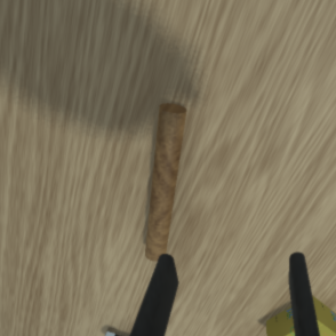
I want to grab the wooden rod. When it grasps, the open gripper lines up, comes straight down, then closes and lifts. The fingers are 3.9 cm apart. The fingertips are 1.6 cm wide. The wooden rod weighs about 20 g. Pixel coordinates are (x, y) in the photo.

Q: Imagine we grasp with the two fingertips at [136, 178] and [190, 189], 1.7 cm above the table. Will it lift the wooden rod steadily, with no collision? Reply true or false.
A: false
